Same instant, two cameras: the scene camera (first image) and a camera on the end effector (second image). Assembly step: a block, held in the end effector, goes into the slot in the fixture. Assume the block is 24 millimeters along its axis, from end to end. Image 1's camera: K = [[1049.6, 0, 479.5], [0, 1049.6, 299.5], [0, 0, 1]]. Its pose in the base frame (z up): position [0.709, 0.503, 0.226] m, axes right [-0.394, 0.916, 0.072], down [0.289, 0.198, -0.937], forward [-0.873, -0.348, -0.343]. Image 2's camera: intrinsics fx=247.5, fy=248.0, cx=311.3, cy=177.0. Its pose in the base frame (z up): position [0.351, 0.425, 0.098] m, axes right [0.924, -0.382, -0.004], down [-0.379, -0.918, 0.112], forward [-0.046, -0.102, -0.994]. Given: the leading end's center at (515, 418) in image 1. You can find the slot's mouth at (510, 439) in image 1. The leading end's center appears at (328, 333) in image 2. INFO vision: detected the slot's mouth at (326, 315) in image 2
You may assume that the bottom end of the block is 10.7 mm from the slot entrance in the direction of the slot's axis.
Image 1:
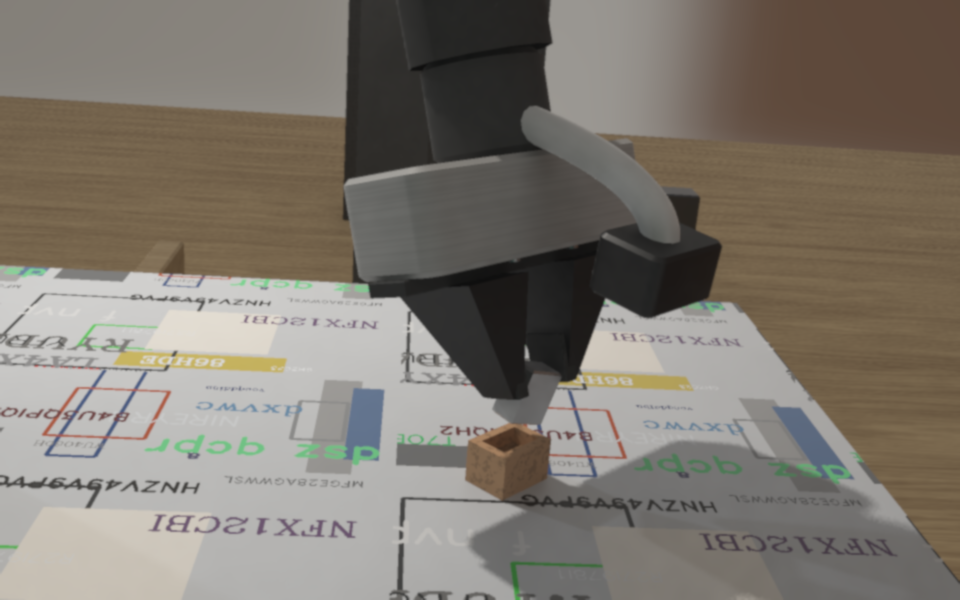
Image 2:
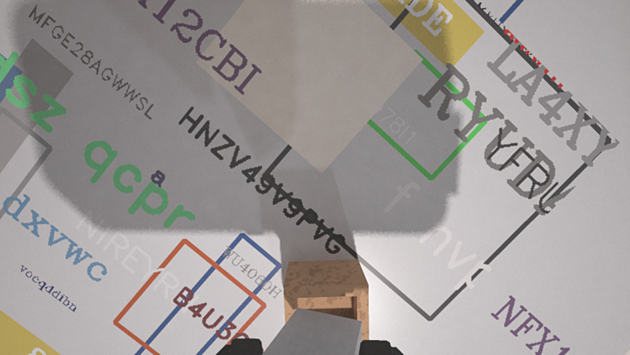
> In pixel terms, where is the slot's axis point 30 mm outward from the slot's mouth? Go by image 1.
(515, 374)
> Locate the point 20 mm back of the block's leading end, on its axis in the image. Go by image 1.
(534, 375)
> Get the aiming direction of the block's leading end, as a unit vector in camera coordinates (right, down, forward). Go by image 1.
[-0.37, 0.91, 0.19]
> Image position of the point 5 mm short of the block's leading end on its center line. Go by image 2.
(324, 343)
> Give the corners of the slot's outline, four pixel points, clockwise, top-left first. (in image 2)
(295, 298), (356, 296), (357, 333), (297, 334)
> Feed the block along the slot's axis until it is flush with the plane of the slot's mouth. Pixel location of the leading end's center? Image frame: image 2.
(326, 309)
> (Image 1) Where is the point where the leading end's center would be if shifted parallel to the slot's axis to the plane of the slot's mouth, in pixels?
(513, 441)
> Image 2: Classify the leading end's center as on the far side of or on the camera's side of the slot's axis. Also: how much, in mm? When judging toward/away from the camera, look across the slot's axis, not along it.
camera's side, 2.2 mm
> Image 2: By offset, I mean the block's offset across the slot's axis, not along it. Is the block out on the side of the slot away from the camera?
No
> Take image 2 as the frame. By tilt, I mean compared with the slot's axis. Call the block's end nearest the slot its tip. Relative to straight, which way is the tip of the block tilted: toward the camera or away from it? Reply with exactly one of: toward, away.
away
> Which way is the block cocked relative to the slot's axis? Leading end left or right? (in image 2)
right
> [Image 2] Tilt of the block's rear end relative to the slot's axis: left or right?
left
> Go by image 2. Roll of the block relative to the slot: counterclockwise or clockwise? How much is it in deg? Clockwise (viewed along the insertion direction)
clockwise, 3°
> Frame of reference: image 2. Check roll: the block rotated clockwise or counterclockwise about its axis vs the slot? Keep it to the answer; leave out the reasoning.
clockwise
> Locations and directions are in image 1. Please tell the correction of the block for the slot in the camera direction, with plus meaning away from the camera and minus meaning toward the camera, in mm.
+1.4 mm
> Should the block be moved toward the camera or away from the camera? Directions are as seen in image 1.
away from the camera
